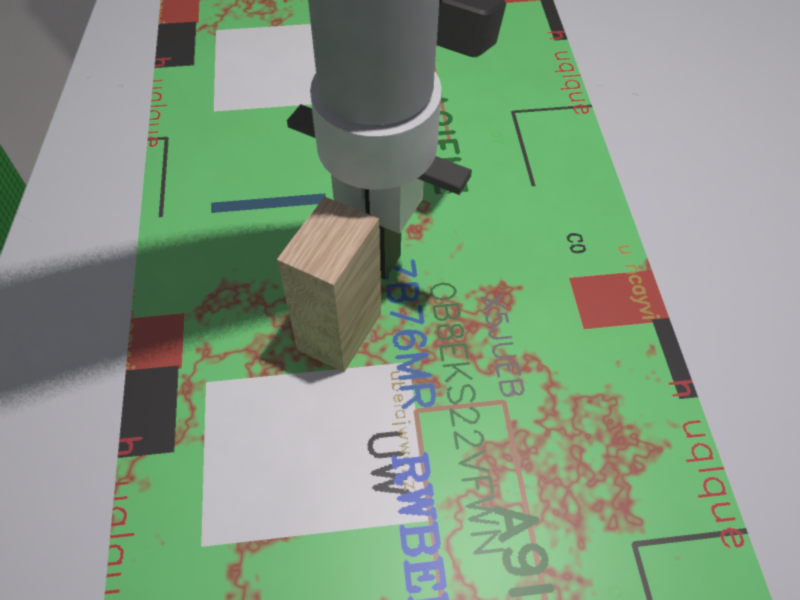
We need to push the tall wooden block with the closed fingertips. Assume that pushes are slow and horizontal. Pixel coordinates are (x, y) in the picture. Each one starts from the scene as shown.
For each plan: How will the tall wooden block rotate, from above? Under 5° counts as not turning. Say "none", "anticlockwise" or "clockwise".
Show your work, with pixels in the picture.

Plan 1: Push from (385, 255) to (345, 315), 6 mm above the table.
Center of mass: (335, 289)
The line of the push goes through the center of mass.
That leaves almost no lever to turn it.
Answer: none

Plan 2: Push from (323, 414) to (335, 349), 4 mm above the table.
Center of mass: (335, 289)
The line of the push goes through the center of mass.
That leaves almost no lever to turn it.
Answer: none
